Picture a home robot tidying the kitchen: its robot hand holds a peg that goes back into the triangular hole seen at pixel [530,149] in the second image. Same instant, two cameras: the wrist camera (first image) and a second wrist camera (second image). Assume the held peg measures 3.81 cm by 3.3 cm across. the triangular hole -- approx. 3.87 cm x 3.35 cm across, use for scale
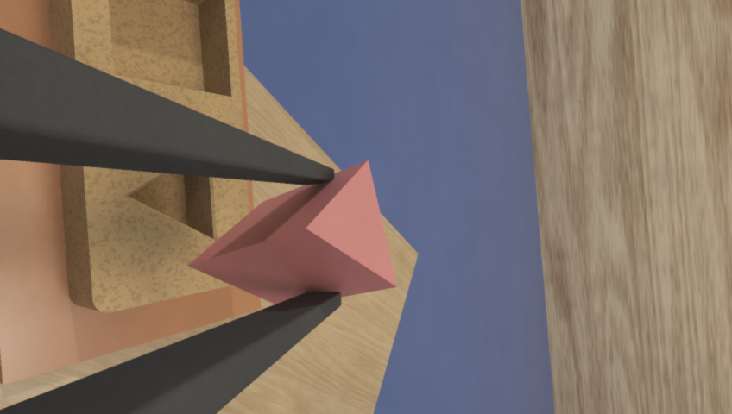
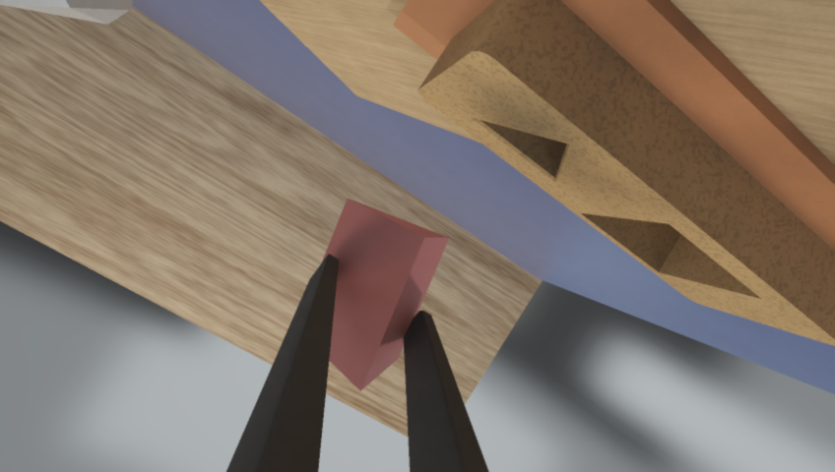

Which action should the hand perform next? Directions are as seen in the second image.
Tilt the peg's tail end 9.8° to the left and 7.6° toward the viewer, pivoting on its leading end. Shift the peg 2.09 cm to the right and 1.29 cm away from the viewer. Then guide it straight in.
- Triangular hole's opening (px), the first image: [187, 194]
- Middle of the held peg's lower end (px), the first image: [247, 257]
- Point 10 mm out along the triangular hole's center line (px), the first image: [200, 192]
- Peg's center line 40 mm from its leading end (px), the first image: [340, 229]
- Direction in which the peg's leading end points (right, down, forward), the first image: [-0.80, 0.26, 0.54]
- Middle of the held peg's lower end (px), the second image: [407, 223]
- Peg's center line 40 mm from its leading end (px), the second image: [360, 337]
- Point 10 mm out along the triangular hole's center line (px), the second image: [514, 173]
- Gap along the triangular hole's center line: 4.52 cm
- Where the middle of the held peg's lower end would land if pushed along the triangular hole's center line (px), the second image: [483, 105]
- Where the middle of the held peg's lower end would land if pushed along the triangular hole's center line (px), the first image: [177, 254]
